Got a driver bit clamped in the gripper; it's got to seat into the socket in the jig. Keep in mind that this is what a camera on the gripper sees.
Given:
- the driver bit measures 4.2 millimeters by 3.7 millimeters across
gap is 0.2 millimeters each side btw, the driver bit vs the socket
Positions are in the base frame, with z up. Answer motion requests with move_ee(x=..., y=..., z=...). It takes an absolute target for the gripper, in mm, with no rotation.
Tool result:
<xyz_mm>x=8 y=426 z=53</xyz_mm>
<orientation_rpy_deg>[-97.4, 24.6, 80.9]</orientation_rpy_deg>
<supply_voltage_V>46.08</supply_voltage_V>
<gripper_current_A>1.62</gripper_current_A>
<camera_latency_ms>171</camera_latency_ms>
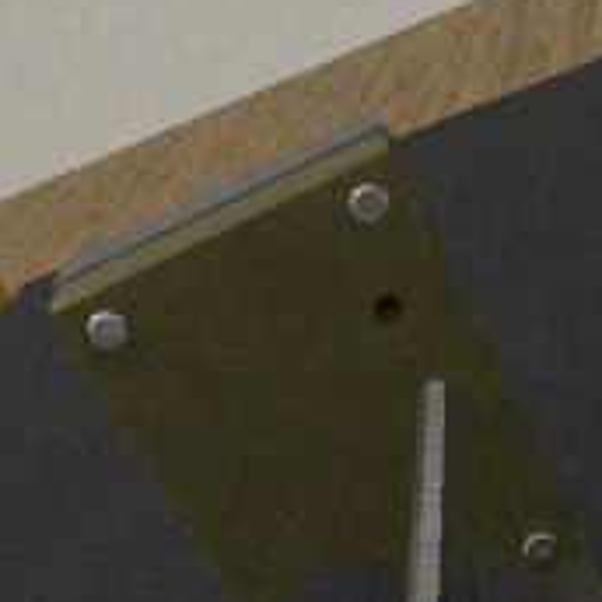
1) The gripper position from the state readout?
x=8 y=426 z=53

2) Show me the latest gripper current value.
1.62 A
